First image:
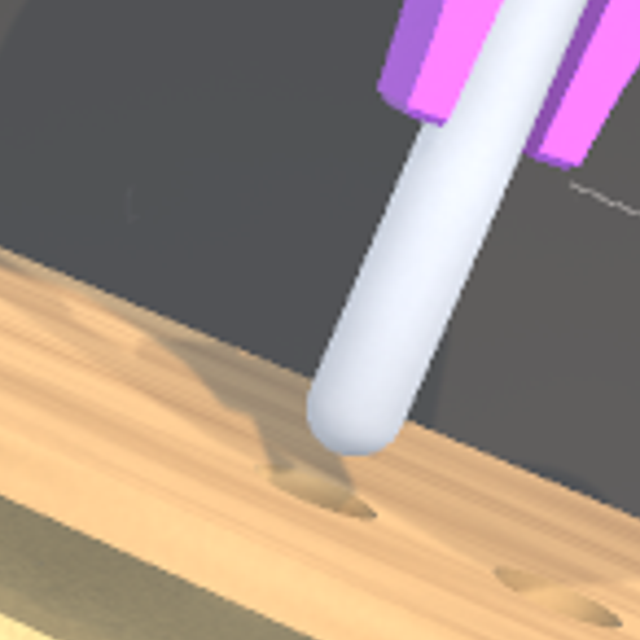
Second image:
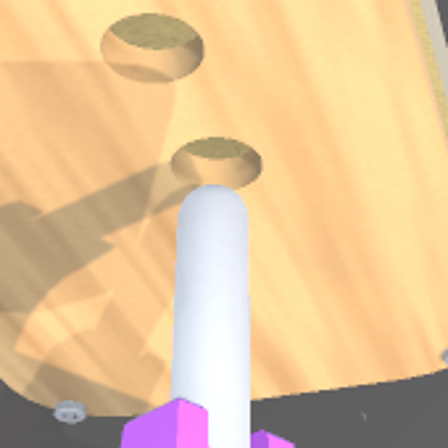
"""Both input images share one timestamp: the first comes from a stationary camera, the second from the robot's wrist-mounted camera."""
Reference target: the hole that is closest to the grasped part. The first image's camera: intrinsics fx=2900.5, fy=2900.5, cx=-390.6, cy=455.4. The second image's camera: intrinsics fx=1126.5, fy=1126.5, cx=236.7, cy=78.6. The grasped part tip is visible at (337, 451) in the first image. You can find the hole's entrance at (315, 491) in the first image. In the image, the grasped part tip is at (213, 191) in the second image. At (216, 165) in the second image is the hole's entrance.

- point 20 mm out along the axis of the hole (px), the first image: (420, 246)
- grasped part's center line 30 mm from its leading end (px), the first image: (498, 76)
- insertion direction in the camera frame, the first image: [-0.32, 0.91, 0.28]
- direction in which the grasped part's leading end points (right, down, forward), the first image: [-0.32, 0.91, 0.27]
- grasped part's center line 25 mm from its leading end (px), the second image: (210, 423)
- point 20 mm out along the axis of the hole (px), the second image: (214, 338)
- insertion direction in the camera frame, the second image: [0.00, -0.76, 0.65]
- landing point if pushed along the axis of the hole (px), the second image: (214, 164)
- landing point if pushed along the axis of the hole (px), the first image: (319, 492)
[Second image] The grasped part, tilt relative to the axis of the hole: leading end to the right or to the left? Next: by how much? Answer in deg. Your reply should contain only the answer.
0°
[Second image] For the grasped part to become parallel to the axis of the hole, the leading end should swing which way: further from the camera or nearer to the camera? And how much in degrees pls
0°
